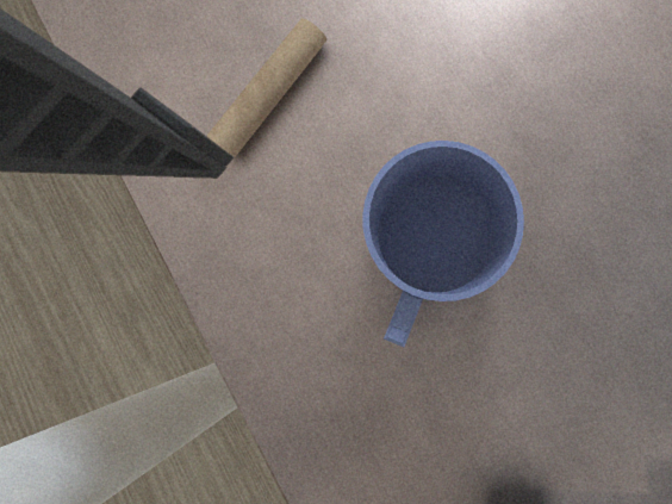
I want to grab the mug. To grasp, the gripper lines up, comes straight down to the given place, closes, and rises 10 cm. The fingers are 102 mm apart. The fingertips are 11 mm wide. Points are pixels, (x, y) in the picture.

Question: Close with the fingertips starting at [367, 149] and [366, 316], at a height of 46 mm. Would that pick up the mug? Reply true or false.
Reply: false
